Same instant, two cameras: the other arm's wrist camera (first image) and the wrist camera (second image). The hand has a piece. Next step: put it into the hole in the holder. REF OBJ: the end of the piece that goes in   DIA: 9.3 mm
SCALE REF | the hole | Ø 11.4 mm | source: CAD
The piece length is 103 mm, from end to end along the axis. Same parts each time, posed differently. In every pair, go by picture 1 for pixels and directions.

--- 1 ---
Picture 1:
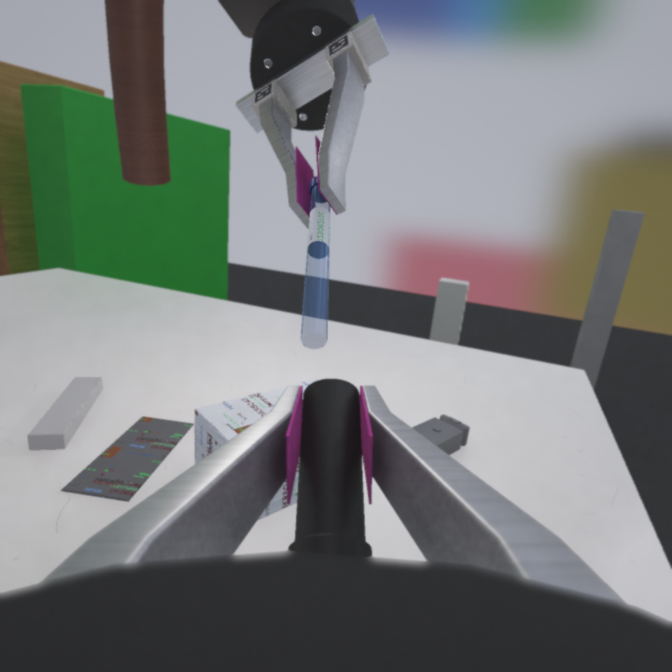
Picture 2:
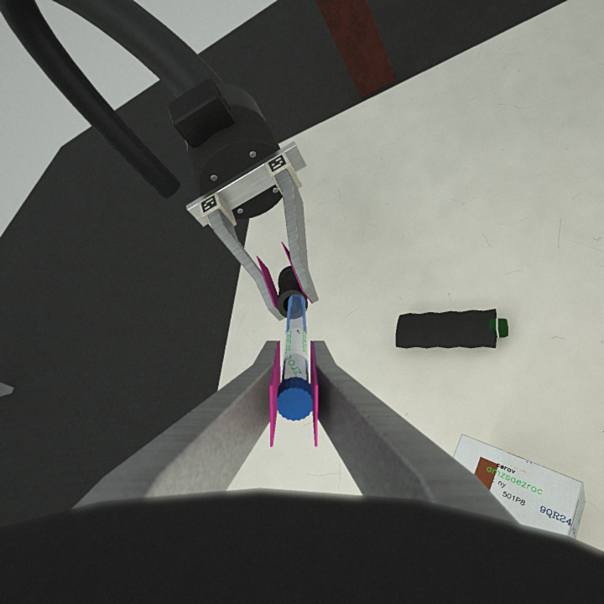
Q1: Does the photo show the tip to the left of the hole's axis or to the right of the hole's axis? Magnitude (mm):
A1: 6 mm left
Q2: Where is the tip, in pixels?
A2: [313, 341]
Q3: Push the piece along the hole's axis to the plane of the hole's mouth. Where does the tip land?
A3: [311, 384]
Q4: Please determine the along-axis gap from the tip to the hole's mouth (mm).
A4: 18

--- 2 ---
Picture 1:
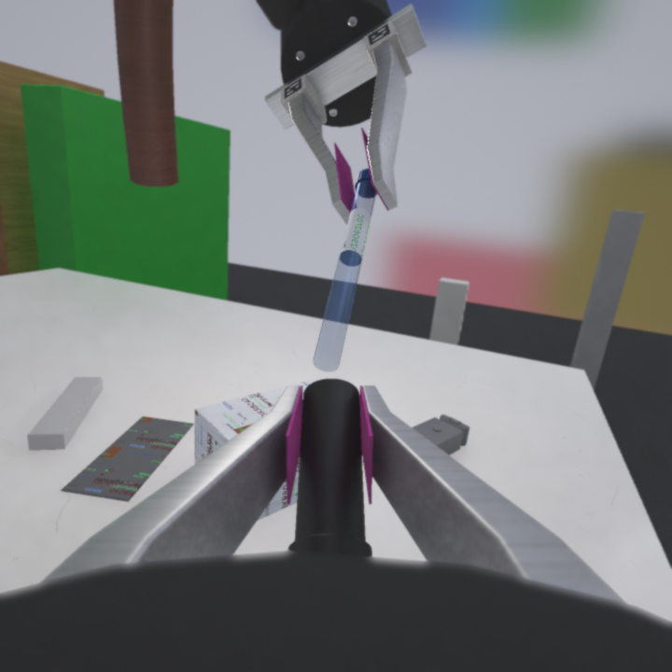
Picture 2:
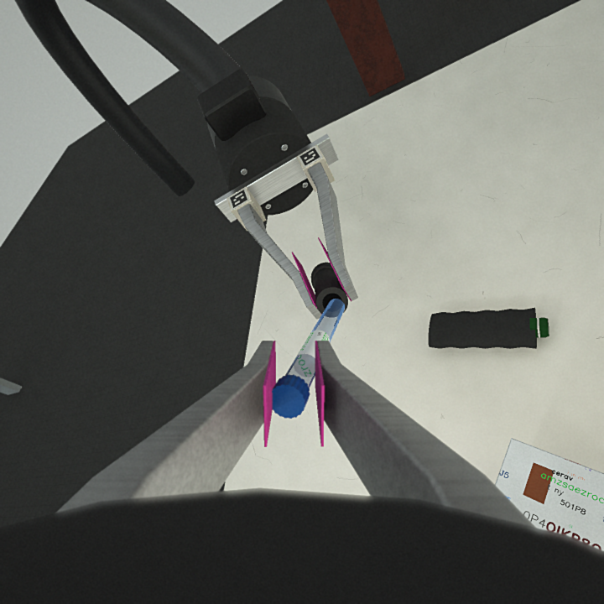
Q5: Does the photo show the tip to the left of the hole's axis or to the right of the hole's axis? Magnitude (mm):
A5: 2 mm left
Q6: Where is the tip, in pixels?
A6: [325, 365]
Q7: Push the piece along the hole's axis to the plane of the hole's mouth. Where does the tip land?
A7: [324, 393]
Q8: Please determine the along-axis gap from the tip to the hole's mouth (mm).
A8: 12
